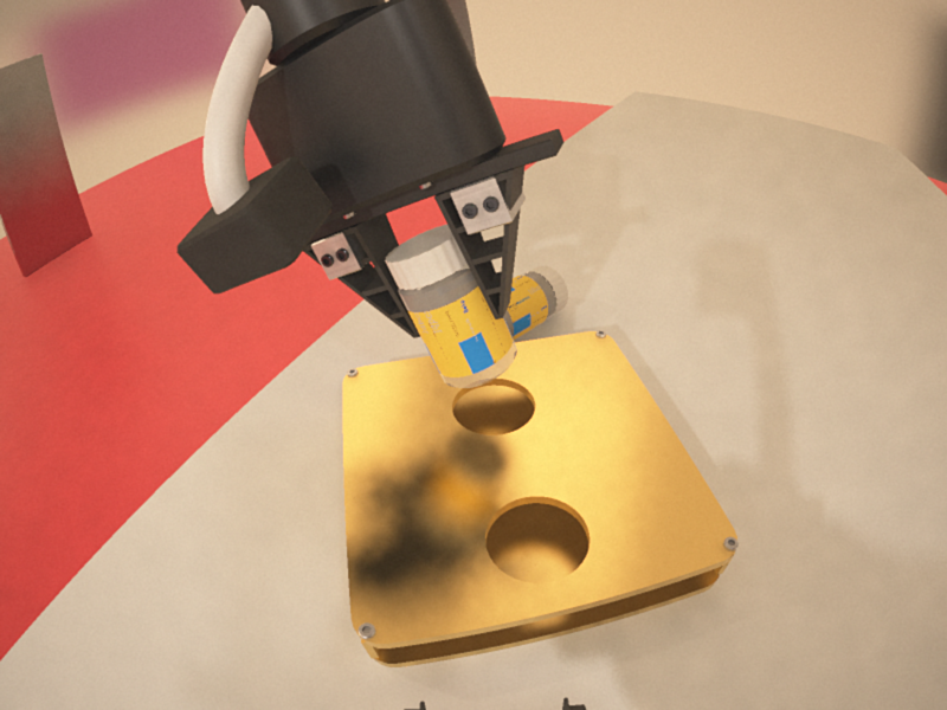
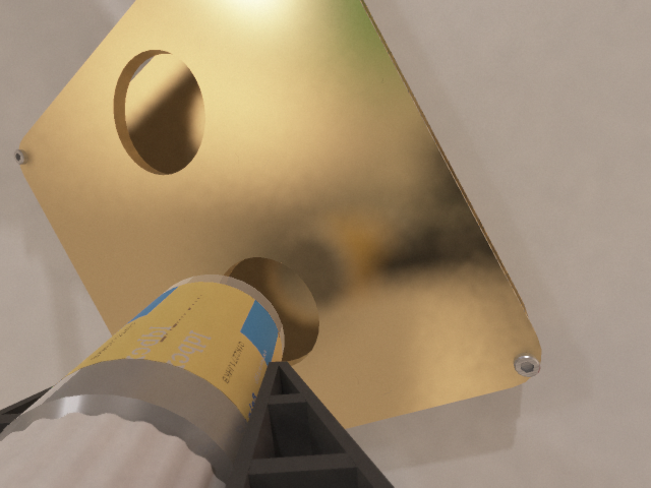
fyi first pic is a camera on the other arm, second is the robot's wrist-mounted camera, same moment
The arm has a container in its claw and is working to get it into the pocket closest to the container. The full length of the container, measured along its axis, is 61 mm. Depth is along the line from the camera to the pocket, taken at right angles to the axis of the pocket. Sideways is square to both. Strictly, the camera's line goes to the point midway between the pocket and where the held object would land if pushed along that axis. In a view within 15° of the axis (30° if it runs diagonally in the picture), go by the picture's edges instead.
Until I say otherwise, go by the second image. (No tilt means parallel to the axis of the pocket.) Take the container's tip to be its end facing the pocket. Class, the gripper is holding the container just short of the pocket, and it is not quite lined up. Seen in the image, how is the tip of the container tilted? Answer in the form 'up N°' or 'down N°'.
up 14°
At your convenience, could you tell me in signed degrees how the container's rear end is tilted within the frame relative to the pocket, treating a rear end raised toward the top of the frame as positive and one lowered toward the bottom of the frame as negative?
-14°
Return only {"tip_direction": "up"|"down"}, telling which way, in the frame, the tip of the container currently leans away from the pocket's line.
{"tip_direction": "up"}
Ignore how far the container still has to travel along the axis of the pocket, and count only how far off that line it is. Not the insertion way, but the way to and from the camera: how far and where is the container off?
6.5 mm too close to the camera
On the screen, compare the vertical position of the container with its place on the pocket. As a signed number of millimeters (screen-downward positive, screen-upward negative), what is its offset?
-3.1 mm
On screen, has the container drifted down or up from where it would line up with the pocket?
Up
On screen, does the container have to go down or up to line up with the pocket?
Down
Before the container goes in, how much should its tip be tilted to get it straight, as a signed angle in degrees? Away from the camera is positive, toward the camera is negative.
-16°
